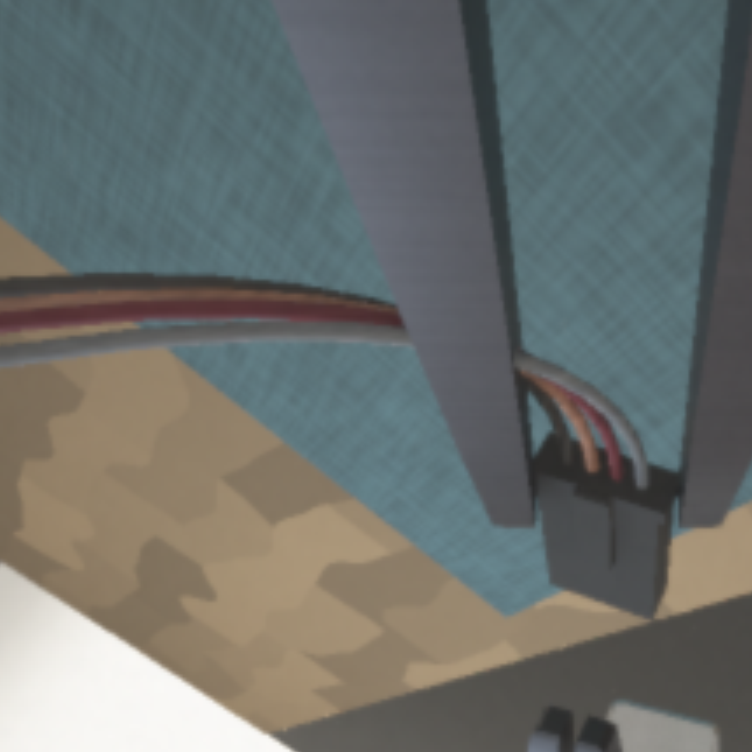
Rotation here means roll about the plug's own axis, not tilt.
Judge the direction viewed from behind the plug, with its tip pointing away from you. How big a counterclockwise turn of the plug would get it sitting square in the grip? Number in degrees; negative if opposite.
23
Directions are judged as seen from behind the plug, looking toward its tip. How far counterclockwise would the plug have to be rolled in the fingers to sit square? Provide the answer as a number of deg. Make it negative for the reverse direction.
23
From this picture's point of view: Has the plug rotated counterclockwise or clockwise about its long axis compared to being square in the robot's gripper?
Clockwise
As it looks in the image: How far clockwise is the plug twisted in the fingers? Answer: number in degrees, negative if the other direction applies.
23
